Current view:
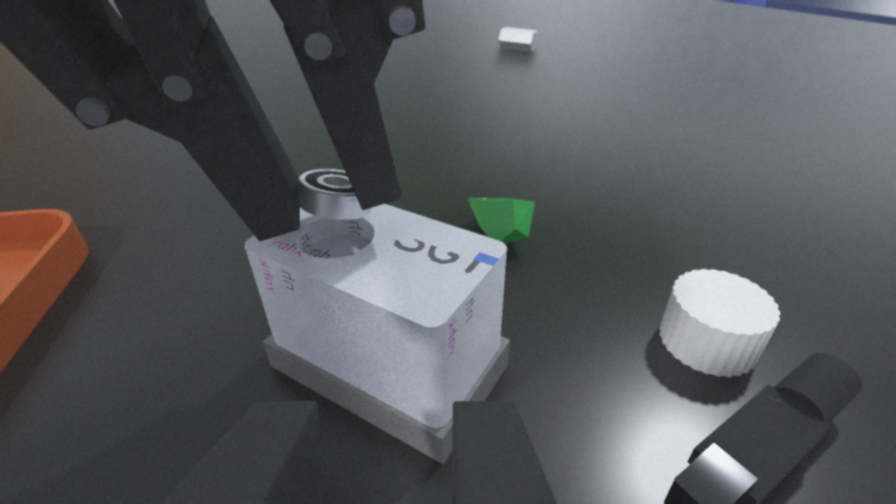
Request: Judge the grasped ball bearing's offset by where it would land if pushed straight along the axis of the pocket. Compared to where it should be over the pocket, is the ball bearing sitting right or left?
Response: right

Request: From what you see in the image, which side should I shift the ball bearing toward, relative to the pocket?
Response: The left

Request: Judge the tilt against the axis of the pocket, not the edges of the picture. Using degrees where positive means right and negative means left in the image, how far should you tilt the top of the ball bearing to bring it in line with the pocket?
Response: -13°

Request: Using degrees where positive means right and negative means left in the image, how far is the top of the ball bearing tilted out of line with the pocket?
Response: 13°

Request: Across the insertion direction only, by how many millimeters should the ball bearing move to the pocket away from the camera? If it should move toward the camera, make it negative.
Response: -4.9 mm

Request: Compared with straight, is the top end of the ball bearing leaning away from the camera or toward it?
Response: Away

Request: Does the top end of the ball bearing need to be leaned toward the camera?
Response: Yes

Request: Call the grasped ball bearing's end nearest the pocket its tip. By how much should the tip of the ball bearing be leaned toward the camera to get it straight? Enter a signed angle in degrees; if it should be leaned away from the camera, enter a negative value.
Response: -7°
